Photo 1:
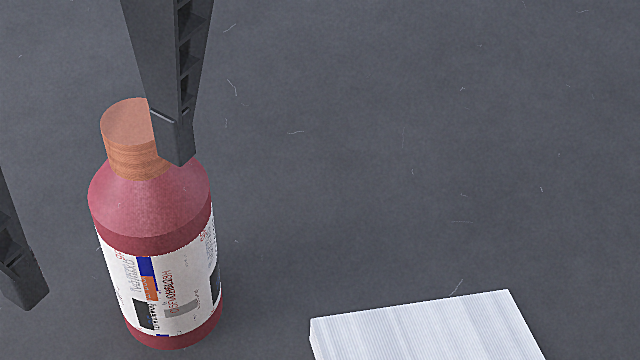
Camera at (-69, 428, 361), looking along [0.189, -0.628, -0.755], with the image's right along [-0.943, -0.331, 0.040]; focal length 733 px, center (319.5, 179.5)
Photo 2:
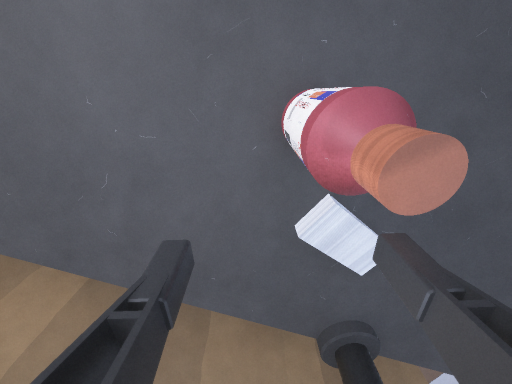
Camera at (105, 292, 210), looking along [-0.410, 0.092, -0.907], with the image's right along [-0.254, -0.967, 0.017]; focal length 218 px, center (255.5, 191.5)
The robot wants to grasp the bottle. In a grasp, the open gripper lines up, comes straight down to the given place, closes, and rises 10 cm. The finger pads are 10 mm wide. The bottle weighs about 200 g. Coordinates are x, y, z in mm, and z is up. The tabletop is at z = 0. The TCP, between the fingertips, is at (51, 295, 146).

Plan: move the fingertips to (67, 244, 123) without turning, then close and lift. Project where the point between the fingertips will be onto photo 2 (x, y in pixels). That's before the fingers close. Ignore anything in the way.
(390, 158)

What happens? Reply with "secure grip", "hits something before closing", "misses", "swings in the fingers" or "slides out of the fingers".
secure grip
